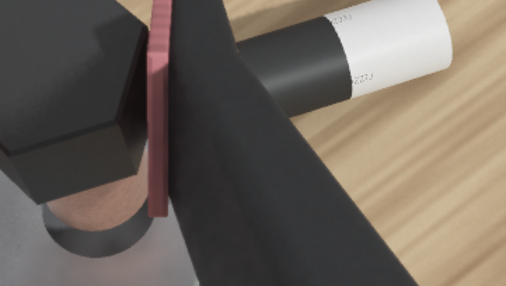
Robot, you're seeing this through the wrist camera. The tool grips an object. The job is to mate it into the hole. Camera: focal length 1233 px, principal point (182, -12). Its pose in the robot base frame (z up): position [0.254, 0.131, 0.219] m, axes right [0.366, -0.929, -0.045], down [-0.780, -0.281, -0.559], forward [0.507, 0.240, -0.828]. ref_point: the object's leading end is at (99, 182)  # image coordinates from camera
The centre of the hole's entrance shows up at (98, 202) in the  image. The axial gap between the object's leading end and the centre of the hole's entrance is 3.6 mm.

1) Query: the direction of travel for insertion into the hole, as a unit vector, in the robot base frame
[0.00, 0.00, -1.00]
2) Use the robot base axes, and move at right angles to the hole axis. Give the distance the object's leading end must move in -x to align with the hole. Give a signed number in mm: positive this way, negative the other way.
1
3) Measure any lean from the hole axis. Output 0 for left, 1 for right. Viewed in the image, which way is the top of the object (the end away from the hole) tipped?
0
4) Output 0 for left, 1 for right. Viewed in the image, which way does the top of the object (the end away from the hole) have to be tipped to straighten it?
1
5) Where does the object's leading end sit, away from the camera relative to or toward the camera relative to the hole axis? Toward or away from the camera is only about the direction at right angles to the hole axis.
away
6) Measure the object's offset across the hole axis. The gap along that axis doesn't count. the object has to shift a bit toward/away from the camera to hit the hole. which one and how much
toward, 1 mm
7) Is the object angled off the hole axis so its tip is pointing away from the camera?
yes
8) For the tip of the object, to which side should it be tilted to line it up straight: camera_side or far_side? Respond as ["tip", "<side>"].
["tip", "camera_side"]
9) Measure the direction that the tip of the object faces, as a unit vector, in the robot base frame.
[0.08, -0.04, -1.00]
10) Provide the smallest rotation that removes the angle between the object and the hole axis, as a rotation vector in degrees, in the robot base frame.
[2, 5, 0]
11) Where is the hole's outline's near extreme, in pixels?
(111, 255)
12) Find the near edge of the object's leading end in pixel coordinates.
(108, 220)
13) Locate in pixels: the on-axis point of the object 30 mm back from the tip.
(57, 90)
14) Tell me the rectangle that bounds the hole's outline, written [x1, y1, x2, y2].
[41, 150, 156, 257]
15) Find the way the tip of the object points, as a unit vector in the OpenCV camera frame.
[0.11, 0.50, 0.86]
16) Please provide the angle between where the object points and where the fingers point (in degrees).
50.7°
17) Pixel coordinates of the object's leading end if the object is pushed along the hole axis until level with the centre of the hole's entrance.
(101, 193)
